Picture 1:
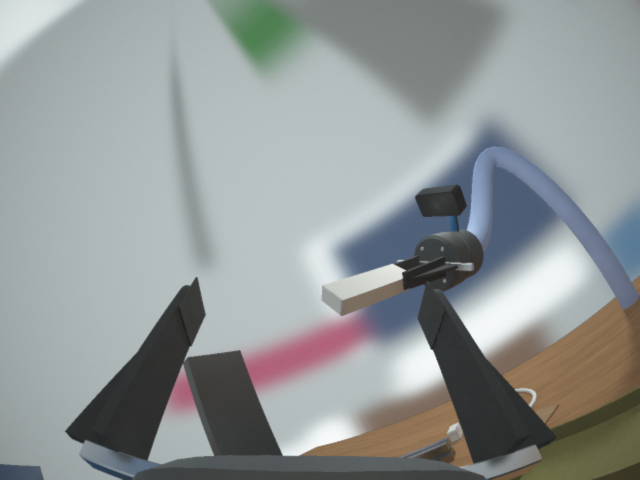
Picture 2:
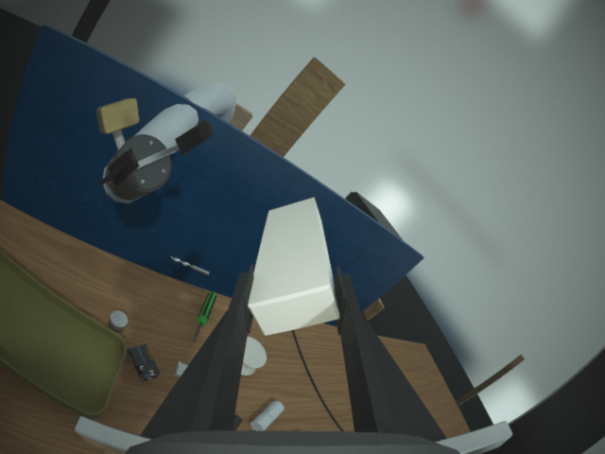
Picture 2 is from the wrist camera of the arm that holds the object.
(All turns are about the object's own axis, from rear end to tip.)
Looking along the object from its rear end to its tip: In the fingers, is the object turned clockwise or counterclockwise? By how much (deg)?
counterclockwise, 19°

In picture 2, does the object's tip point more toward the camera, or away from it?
away

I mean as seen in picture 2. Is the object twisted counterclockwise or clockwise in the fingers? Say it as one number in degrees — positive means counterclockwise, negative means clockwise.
+19
